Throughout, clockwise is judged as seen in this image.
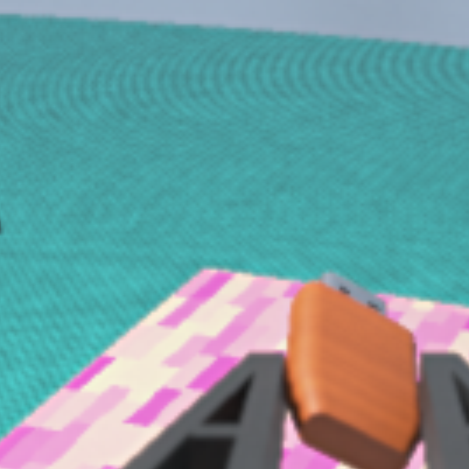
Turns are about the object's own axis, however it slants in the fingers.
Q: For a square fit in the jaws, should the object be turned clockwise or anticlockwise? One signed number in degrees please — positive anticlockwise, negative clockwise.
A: 31

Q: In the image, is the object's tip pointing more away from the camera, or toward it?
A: away

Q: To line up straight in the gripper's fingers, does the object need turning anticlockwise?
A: yes
